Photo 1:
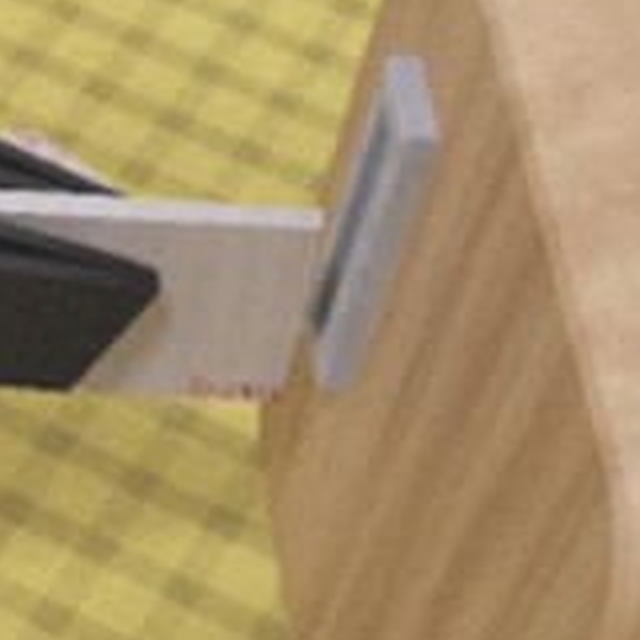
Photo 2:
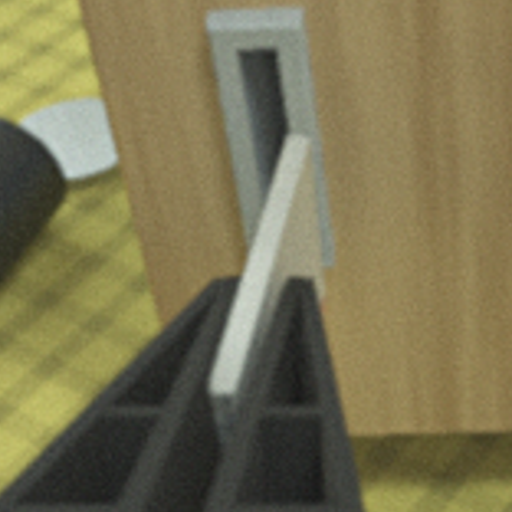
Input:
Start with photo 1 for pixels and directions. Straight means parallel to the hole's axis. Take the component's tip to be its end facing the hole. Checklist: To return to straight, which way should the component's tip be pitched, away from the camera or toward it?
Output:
The tip should be pitched 7.5° away from the camera.

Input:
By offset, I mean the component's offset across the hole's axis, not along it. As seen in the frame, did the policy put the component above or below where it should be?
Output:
Below

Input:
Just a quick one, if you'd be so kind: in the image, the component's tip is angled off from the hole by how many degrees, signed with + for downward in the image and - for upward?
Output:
+3.1°

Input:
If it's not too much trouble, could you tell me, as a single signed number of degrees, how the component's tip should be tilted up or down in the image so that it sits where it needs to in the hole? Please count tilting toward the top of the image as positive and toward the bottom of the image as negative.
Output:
+3.1°

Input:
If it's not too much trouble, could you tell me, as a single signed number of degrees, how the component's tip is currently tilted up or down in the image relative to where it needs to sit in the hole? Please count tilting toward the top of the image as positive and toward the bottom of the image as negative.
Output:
-3.1°

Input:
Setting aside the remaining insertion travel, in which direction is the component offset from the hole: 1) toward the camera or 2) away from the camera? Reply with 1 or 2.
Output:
2
